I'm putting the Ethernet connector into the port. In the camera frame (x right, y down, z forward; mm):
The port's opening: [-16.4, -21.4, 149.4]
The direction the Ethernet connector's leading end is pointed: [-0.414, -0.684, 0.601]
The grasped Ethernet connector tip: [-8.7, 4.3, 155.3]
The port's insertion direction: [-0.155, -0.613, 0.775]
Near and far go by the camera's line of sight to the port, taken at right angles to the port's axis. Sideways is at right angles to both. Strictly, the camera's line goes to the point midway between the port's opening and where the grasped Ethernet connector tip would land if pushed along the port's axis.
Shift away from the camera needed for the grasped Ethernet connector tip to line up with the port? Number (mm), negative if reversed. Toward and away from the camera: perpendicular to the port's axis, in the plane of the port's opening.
-24.2
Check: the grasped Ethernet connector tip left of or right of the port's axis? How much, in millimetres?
right, 3.9 mm
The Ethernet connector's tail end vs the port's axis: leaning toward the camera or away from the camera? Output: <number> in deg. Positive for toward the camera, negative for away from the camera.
-11
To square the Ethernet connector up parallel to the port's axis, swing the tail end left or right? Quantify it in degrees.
left, 15°
